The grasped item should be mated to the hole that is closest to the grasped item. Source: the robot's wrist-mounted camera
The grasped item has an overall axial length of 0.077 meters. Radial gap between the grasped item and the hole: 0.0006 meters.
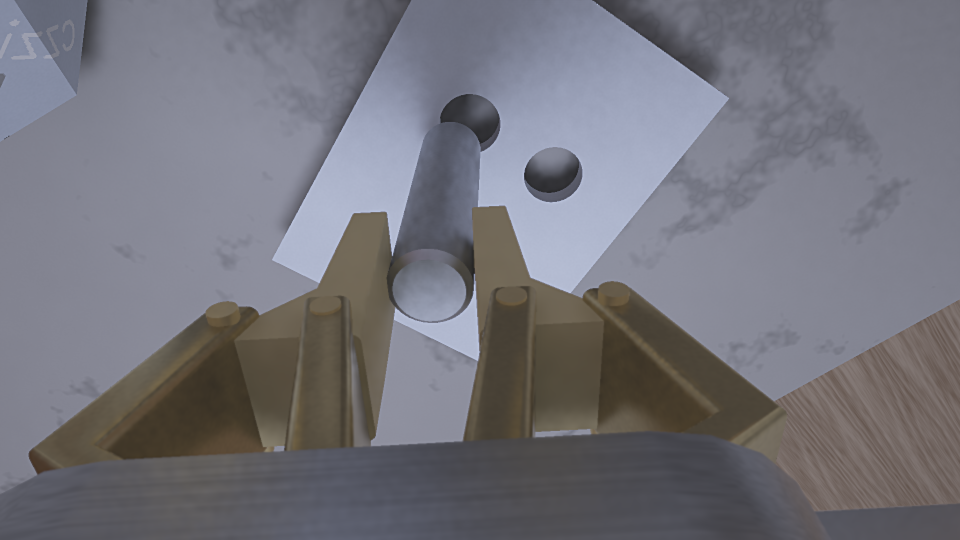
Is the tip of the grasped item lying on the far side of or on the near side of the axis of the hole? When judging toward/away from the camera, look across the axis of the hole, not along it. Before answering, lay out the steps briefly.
Leading end at (451, 148), hole at (469, 124)
Gap along the axis ≈ 7.4 mm
Pushed straight in, it lands at (451, 140)
Its miss has a component of 16.2 px to the far side
Scale that way ≈ 3.23 px/mm
Offset = 16.2 / 3.23 = 5.0 mm
Final answer: far side
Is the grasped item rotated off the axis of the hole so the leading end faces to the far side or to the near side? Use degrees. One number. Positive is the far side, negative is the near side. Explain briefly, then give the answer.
If it were straight, the grasped item would be seen about 19° from end-on
It's seen about 21° from end-on
Its tail end leans 21 - 19 = 2° to the far side, so its leading end points to the near side
Final answer: -2
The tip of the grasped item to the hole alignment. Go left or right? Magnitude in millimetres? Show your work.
Leading end at (451, 148), hole at (469, 124)
Gap along the axis ≈ 7.4 mm
Pushed straight in, it lands at (451, 140)
Its miss has a component of 17.6 px left
Scale that way ≈ 3.32 px/mm
Offset = 17.6 / 3.32 = 5.3 mm
Final answer: right, 5.3 mm
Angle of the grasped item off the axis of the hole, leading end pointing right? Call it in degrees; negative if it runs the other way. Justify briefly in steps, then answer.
Leading end at (451, 148)
50 mm back along its center line: (439, 227)
If it were straight, that would be at (446, 222)
The difference has a component of 7.7 px left
At about 4.42 px/mm, that's 7.7 / 4.42 = 1.7 mm
Its tail end leans asin(1.7 / 50) = 2° that way, so its leading end points right
Final answer: 2
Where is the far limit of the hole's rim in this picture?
(468, 153)
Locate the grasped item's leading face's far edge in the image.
(451, 171)
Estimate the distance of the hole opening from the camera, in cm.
20.0 cm
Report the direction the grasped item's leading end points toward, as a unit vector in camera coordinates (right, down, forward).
[0.02, -0.52, 0.85]
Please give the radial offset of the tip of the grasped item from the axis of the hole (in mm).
7.3 mm
